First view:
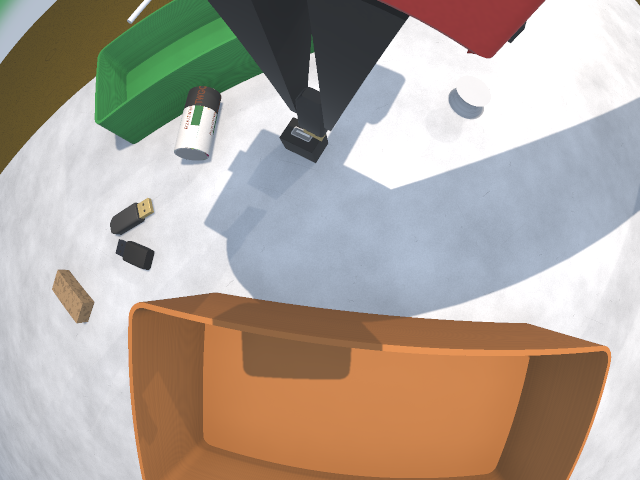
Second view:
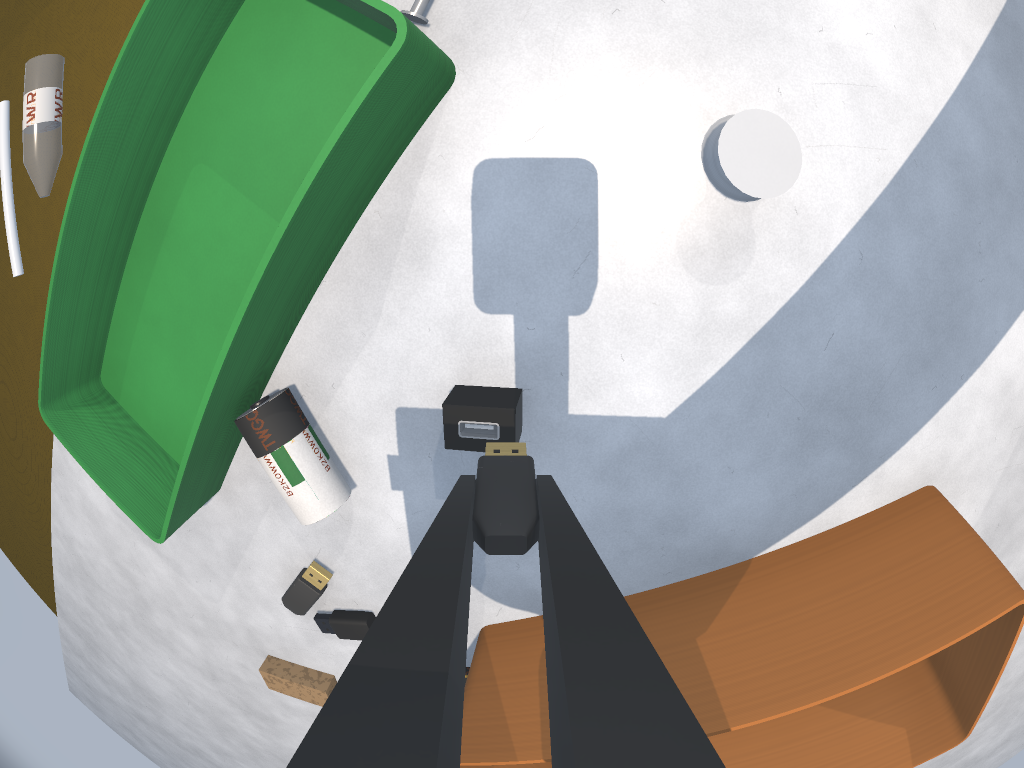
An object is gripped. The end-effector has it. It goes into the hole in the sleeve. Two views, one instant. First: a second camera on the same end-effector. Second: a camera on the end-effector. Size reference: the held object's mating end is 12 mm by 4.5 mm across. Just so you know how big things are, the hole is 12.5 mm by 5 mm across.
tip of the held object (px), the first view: [314, 133]
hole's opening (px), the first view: [302, 134]
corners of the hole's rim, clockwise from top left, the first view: [295, 127], [312, 134], [308, 141], [291, 133]
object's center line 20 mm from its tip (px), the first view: [314, 119]
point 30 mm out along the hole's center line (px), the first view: [292, 109]
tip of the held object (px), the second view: [505, 448]
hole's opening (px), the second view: [478, 430]
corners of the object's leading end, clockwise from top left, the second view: [486, 442], [525, 442], [525, 455], [486, 455]
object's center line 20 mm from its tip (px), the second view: [505, 484]
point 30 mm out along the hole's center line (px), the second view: [456, 478]
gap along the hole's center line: 10.5 mm
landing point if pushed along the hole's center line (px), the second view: [511, 433]
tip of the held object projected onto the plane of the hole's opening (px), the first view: [316, 141]
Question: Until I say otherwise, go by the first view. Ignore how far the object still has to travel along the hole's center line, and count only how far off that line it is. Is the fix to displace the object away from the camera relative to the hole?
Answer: Yes
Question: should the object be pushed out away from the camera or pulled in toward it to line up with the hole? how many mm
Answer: pushed out away from the camera, 8.0 mm
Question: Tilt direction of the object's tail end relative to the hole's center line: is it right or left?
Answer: right
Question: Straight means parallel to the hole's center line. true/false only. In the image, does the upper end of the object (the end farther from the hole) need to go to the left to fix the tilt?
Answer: true
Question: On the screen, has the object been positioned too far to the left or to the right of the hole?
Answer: It has been positioned too far to the right.
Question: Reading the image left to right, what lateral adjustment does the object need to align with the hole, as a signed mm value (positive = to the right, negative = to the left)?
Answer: -6.9 mm
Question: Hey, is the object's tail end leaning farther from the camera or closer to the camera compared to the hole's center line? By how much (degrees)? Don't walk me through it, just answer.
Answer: 7° closer
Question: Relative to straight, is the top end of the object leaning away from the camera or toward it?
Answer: It leans 7 degrees toward the camera.
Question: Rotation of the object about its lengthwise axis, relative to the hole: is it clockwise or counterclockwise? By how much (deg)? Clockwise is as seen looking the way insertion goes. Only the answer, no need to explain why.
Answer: 0°
